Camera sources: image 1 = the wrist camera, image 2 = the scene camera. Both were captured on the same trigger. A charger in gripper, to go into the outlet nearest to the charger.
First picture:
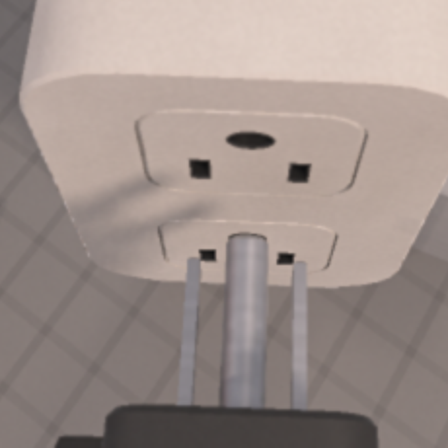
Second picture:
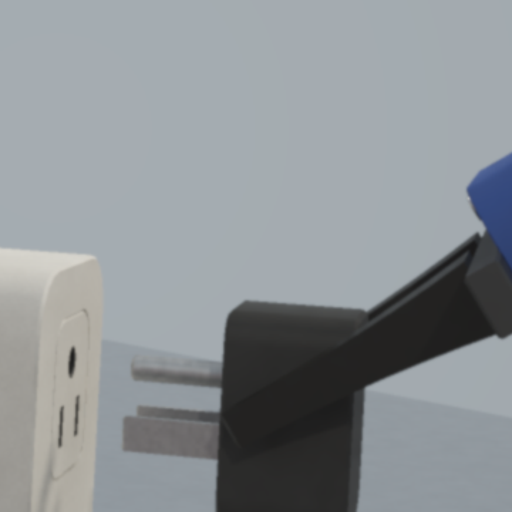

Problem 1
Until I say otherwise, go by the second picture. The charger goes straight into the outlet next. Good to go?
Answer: Yes. It's lined up and straight, so guide it straight in.
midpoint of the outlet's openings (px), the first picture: (250, 157)
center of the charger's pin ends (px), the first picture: (247, 253)
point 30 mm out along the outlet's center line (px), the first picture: (239, 434)
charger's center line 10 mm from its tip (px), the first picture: (244, 346)
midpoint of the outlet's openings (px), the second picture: (70, 393)
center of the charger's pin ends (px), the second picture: (131, 399)
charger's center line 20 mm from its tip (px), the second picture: (239, 408)
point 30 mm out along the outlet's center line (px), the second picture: (231, 408)
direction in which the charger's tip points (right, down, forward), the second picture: [-0.97, -0.06, 0.23]
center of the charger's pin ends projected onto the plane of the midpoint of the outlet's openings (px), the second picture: (70, 393)
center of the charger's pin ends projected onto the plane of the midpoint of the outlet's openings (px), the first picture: (250, 157)
